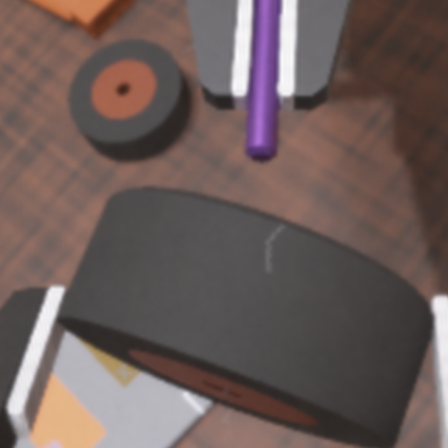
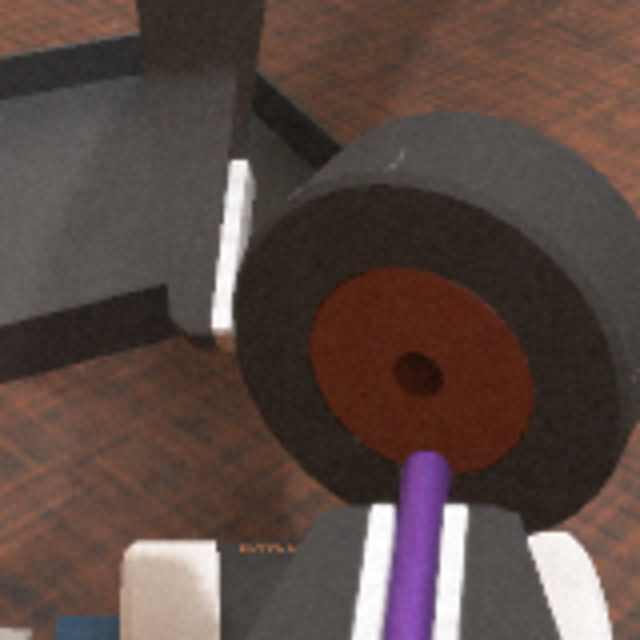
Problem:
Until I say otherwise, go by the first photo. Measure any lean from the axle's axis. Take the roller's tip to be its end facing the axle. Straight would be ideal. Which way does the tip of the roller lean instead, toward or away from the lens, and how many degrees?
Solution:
Toward the lens, 5°
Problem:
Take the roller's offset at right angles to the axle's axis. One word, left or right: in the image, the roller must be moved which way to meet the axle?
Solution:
left
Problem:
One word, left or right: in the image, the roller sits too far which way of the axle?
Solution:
right
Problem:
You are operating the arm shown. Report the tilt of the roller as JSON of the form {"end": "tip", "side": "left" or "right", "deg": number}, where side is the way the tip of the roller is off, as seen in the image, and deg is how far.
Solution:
{"end": "tip", "side": "right", "deg": 18}
